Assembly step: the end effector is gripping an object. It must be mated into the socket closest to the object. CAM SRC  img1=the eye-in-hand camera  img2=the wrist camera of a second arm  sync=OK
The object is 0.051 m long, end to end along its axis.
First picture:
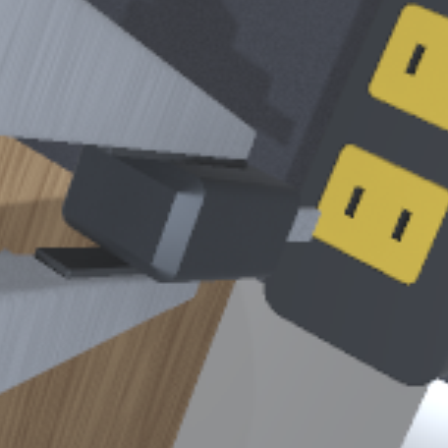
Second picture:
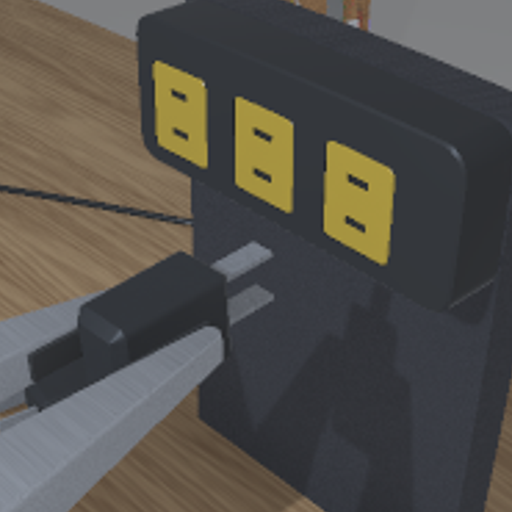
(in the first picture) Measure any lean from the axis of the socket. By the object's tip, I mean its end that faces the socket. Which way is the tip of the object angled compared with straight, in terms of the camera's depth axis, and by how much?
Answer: Toward the camera, 3°
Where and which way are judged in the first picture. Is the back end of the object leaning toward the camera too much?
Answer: No
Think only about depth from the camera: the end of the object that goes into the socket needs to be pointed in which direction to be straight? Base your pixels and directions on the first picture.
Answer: Away from the camera
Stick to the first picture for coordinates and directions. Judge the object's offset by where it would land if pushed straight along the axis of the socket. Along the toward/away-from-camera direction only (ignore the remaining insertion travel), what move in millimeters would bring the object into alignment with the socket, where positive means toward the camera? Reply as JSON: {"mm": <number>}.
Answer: {"mm": 5}
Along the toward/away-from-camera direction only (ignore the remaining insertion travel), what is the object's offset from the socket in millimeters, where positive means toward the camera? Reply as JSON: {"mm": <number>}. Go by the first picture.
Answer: {"mm": -5}
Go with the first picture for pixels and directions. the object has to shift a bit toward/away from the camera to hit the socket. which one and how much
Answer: toward, 5 mm
